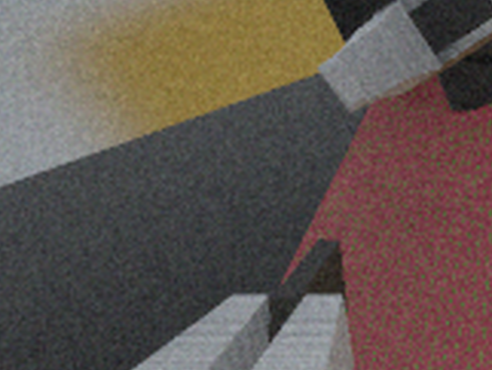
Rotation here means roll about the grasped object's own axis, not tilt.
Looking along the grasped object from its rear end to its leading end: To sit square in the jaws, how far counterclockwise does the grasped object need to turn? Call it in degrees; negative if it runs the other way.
3
